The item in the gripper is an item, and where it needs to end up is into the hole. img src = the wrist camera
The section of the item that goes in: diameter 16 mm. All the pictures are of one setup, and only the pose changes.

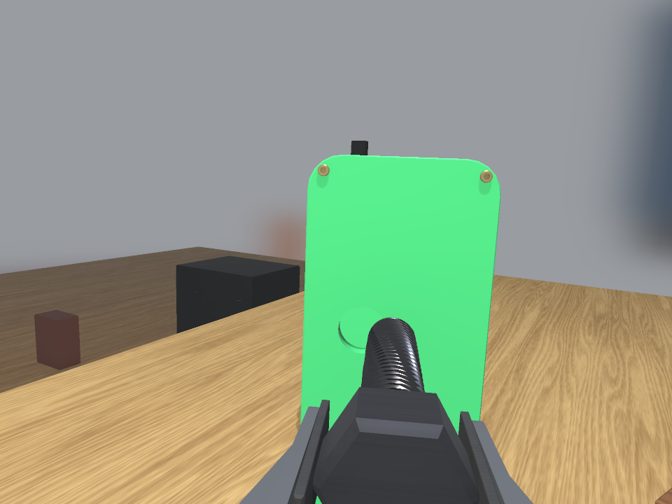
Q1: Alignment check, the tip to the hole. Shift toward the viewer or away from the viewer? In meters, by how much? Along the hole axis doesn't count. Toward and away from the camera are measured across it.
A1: away, 0.002 m
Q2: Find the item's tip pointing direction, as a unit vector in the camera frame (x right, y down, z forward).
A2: [0.10, -0.16, 0.98]
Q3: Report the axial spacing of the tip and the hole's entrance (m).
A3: 0.013 m

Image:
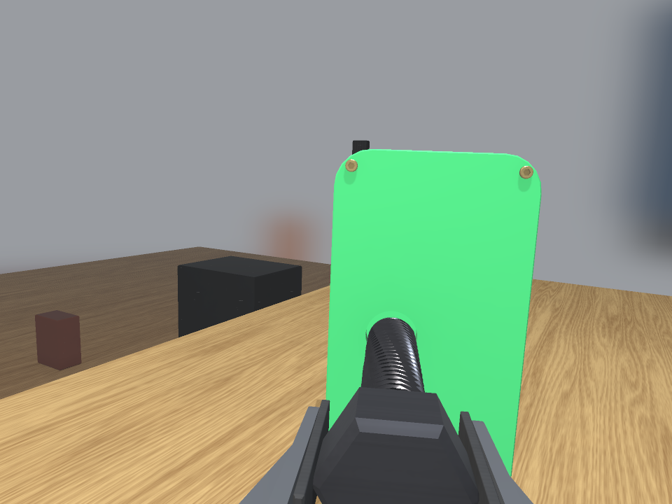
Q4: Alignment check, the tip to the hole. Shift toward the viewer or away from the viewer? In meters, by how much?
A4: 0.000 m
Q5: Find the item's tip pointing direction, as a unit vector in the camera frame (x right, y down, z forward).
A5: [0.10, -0.16, 0.98]
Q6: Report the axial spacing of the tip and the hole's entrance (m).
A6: 0.004 m
